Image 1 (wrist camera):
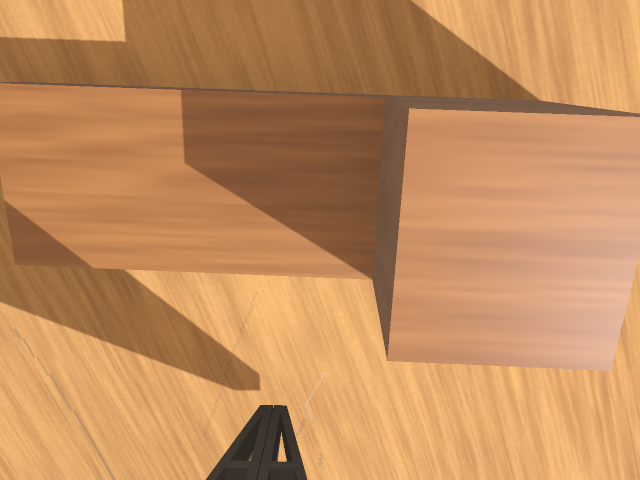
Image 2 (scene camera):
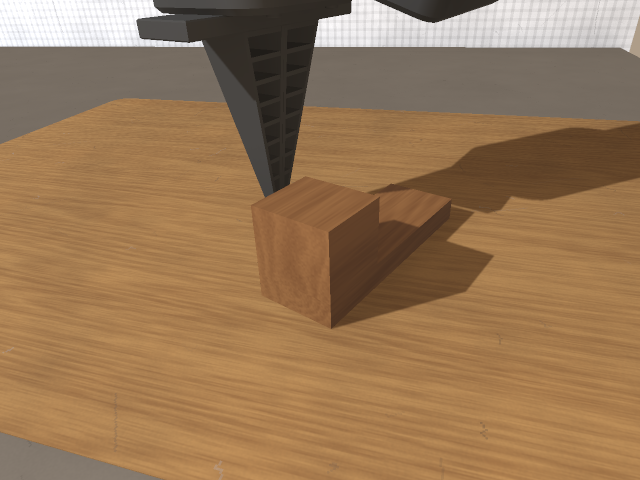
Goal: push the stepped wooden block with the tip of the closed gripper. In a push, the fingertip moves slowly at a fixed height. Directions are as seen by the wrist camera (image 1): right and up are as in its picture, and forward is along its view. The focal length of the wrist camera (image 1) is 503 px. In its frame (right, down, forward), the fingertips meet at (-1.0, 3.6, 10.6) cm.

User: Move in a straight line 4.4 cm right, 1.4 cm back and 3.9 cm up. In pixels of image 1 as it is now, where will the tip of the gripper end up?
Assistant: (507, 227)

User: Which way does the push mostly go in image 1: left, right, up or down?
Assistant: right

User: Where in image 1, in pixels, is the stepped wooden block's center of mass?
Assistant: (358, 197)

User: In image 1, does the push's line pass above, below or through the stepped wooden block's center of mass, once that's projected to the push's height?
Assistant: Below it

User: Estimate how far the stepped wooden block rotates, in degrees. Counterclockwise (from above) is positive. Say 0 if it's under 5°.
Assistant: 16
